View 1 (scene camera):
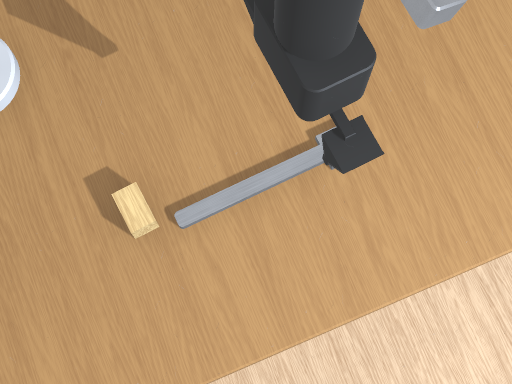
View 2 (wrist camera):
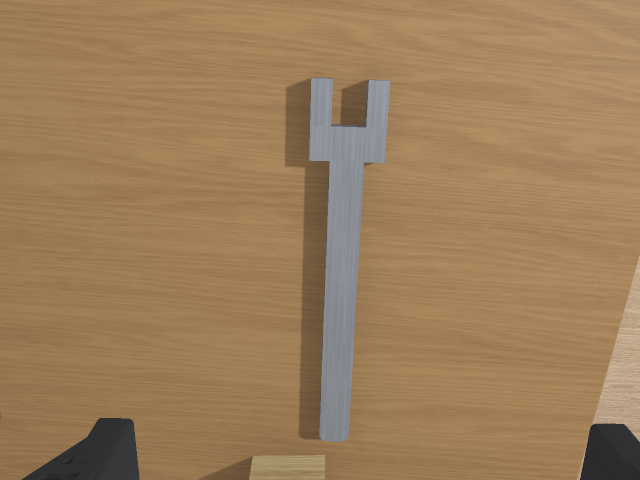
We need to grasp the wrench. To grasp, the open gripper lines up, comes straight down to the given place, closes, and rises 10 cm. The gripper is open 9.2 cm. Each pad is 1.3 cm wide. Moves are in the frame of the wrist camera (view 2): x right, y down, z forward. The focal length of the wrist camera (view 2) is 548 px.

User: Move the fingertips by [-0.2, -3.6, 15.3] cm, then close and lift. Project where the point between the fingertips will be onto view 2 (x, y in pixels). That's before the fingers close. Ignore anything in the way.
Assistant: [333, 256]

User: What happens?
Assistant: The fingers miss it, and close on air.

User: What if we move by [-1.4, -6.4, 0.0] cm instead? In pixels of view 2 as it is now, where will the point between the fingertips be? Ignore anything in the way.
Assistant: [291, 144]

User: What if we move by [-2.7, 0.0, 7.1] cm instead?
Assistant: [265, 370]

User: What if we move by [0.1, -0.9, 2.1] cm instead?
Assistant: [358, 381]

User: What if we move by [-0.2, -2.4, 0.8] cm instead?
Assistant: [349, 328]

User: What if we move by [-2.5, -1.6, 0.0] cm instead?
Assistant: [239, 376]

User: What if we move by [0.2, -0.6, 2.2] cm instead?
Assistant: [362, 395]
